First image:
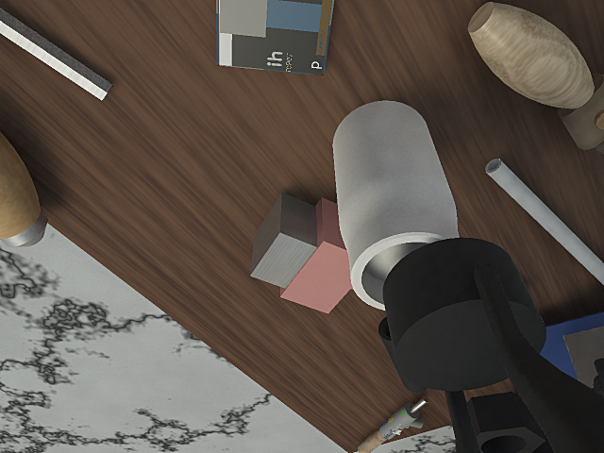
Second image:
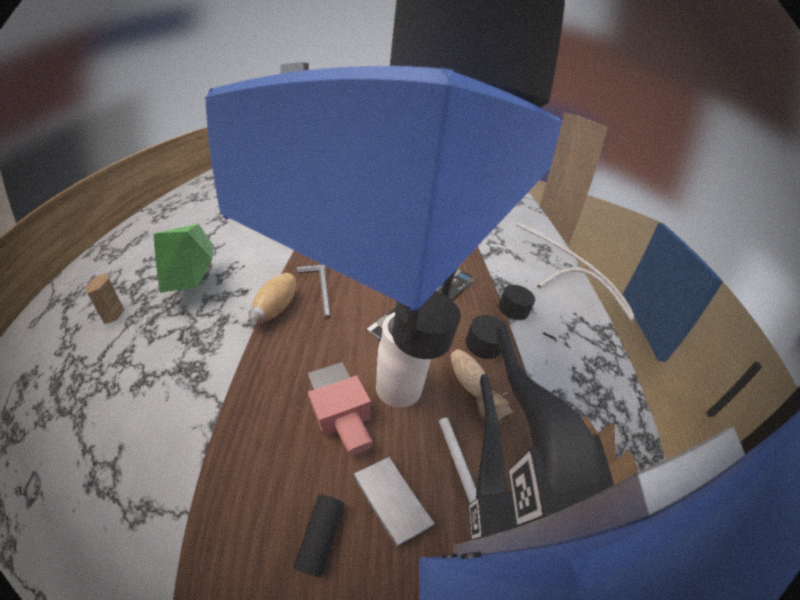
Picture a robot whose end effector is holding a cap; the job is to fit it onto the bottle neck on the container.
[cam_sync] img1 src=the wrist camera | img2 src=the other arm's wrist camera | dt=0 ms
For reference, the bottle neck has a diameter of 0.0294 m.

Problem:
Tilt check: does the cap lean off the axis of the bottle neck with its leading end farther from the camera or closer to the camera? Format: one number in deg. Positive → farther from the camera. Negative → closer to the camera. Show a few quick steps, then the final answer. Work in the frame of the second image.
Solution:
If it were straight, the cap would be seen about 44° from end-on
It's seen about 45° from end-on
Its rear end leans 45 - 44 = 1° farther from the camera, so its leading end points closer to the camera
=> -1
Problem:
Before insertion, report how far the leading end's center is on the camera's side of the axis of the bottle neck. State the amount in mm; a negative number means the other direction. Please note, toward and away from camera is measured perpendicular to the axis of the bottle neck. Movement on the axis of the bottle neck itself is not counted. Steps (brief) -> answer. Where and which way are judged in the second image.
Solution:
The second image: leading end at [422, 336], bottle neck at [408, 327]
The first image: leading end at [448, 286], bottle neck at [409, 276]
Let g be the gap along the axis, d the offset away from the second image's camera, and s the offset to the right in the second image
s ≈ 8.2 mm
In the second image it looks -3.7 mm out along the axis: 0.71 g + 0.7 d - 0.02 s = -3.7
In the first image it looks 4.2 mm out along the axis: 0.75 g - 0.66 d - 0.09 s = 4.2
Solving: g = 1.1 mm, d = -6.2 mm
=> 6.2
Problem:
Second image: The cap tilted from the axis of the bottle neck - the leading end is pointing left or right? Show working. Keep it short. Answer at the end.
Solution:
Leading end at [422, 336]
10 mm back along its center line: [425, 323]
If it were straight, that would be at [424, 323]
The difference has a component of 0.7 px right
At about 1.9 px/mm, that's 0.7 / 1.9 = 0.4 mm
Its rear end leans asin(0.4 / 10) = 2° that way, so its leading end points left
=> Left
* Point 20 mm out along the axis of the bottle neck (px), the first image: [423, 343]
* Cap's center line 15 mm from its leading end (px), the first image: [464, 333]
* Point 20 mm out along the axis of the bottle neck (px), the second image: [412, 300]
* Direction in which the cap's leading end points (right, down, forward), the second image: [-0.13, 0.77, 0.63]
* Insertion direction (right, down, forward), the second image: [-0.09, 0.77, 0.64]
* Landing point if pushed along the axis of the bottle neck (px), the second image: [421, 337]
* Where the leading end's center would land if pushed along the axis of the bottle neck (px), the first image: [447, 283]
